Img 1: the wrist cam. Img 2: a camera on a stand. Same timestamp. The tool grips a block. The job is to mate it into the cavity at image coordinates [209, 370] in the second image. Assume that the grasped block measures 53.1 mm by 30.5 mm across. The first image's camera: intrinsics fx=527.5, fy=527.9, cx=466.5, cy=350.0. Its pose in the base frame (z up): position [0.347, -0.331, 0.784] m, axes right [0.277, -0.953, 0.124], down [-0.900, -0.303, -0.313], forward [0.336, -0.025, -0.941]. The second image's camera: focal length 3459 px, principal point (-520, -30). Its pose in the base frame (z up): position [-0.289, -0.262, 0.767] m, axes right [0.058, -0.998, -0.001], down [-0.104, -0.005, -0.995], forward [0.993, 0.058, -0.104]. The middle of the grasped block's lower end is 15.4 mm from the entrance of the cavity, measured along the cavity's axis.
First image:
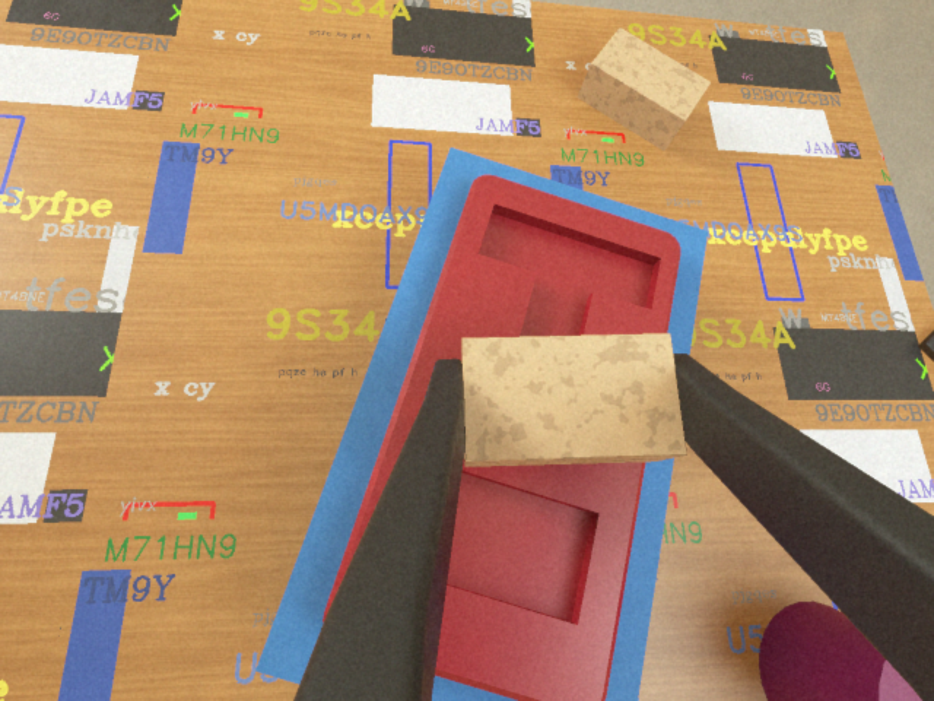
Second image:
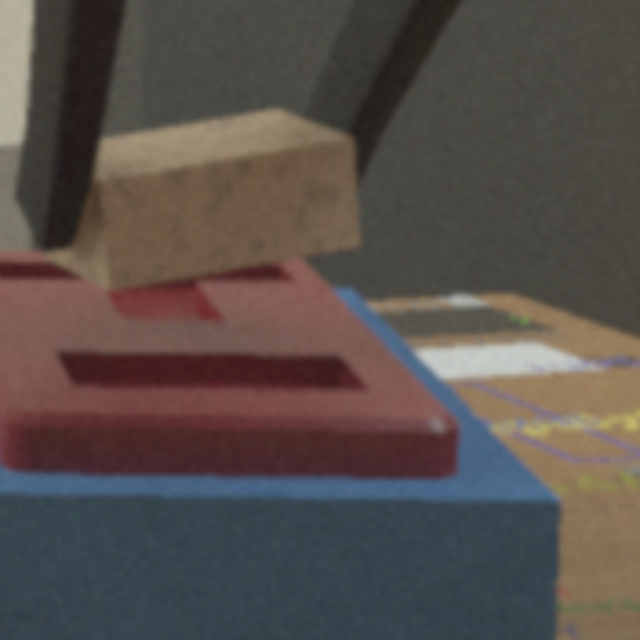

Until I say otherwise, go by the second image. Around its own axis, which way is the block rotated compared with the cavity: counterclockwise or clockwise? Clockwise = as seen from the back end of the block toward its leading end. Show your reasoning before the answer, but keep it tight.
Across its leading end, its midline runs from (75, 274) to (321, 230)
Matched to the cavity, that would run from (64, 264) to (336, 240)
So it's rolled about 18° counterclockwise
=> Counterclockwise
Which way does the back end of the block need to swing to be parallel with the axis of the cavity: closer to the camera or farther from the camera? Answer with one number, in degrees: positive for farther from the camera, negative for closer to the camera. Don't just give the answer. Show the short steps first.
If it were straight, the block would be seen about 80° from end-on
It's seen about 75° from end-on
Its back end leans 80 - 75 = 5° closer to the camera, so its leading end points farther from the camera
=> +5
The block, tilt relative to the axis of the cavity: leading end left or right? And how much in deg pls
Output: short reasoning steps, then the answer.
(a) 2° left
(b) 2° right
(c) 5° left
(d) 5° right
Leading end at (199, 252)
20 mm back along its center line: (192, 153)
If it were straight, that would be at (201, 151)
The difference has a component of 9.1 px left
At about 5.21 px/mm, that's 9.1 / 5.21 = 1.7 mm
Its back end leans asin(1.7 / 20) = 5° that way, so its leading end points right
=> d
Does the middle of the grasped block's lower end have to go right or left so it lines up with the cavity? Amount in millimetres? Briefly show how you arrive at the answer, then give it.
Leading end at (199, 252), cavity at (209, 370)
Gap along the axis ≈ 15.4 mm
Pushed straight in, it lands at (198, 329)
Its miss has a component of 11.8 px left
Scale that way ≈ 5.33 px/mm
Offset = 11.8 / 5.33 = 2.2 mm
=> 2.2 mm right
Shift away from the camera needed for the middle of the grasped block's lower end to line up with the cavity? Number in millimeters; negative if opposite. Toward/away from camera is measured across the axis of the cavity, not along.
-37.9
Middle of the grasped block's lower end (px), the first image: (556, 409)
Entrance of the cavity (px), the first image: (500, 540)
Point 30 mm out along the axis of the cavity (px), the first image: (524, 543)
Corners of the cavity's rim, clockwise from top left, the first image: (428, 459), (599, 513), (577, 625), (393, 569)
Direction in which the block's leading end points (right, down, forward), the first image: [-0.01, 0.27, 0.96]
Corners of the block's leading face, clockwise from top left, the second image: (43, 257), (285, 214), (360, 247), (109, 292)
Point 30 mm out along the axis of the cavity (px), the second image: (212, 212)
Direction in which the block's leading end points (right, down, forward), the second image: [0.10, 0.98, 0.17]
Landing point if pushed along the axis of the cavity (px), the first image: (542, 420)
